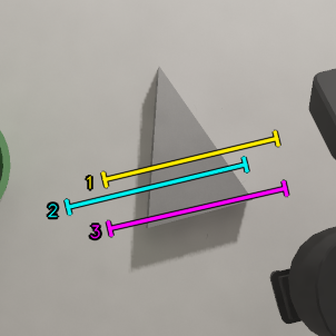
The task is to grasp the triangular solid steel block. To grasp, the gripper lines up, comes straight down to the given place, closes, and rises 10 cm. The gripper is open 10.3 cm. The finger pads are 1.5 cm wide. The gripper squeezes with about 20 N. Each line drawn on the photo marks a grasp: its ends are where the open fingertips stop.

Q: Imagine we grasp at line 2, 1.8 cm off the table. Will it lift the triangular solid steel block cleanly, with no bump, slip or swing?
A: No.
